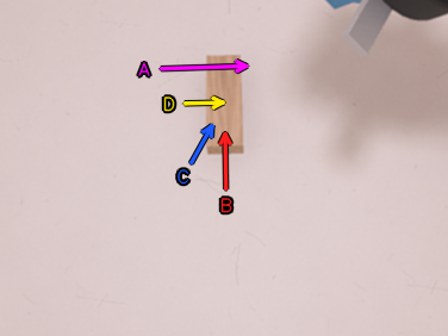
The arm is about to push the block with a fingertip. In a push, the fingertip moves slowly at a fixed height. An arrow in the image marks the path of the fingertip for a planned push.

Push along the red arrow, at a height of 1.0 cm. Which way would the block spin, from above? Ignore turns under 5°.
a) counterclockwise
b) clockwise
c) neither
c
